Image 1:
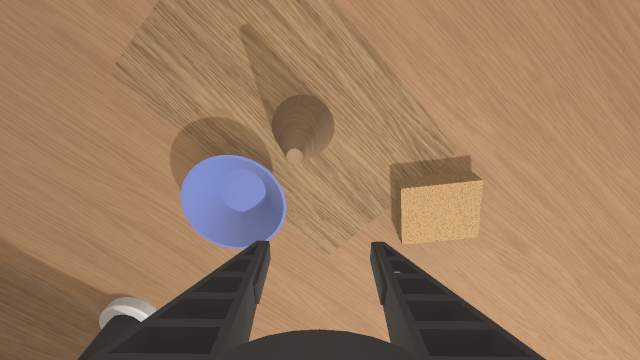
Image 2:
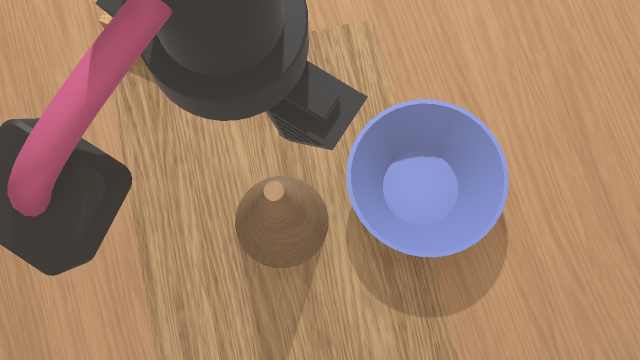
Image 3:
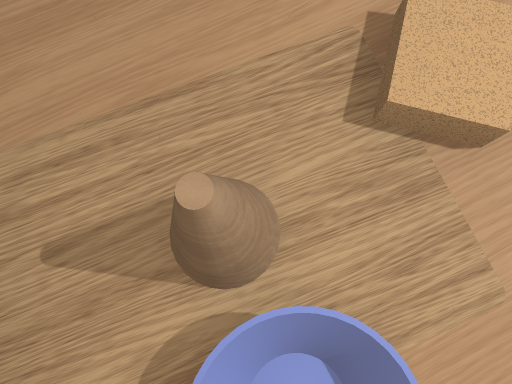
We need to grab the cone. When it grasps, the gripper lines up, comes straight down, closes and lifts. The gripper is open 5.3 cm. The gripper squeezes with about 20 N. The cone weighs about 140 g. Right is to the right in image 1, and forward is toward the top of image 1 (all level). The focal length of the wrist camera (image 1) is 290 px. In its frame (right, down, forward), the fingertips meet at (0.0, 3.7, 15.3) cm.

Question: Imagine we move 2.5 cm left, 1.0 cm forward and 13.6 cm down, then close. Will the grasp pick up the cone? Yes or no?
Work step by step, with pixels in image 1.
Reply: Open fingertips: (266, 154) and (322, 155)
Their height above the table: 9.7 cm
Way in: clear.
The fingers overlap it by 2.5 cm from their tips.
Width at the pads: 2.6 cm
Once gripped, the pads press on it about 15° from head-on.
Weight: about 140 g
Center of mass: (301, 133), 0.7 cm horizontally from the middle of where it's gripped
The pads can hold that.
Answer: Yes

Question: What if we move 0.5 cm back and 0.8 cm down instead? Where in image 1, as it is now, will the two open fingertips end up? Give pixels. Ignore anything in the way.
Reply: (273, 248) and (367, 249)

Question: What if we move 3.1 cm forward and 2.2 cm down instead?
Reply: (273, 179) and (368, 180)

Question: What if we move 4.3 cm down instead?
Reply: (280, 211) and (360, 212)

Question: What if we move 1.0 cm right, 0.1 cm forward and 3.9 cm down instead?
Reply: (295, 213) and (377, 213)
